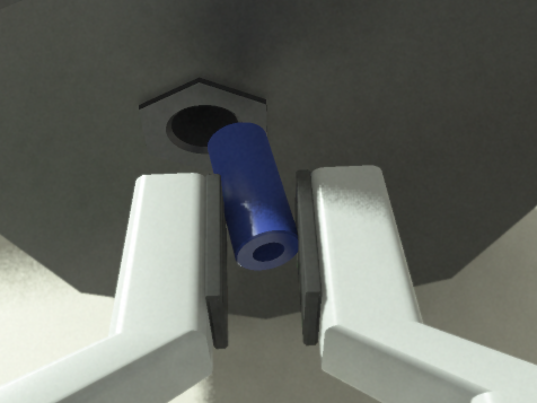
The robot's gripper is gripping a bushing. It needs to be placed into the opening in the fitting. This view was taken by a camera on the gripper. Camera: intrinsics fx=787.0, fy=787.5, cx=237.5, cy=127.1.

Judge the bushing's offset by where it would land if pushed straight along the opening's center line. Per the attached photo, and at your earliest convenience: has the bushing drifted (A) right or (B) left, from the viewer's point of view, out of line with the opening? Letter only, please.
A
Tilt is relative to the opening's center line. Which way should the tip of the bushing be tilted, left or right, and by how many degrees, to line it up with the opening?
Right, 11 degrees
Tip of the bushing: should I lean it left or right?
Right.
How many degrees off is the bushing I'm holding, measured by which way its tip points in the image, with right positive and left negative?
-11°
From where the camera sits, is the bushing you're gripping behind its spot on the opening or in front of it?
In front
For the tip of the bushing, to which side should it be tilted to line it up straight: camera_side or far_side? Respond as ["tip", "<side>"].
["tip", "camera_side"]
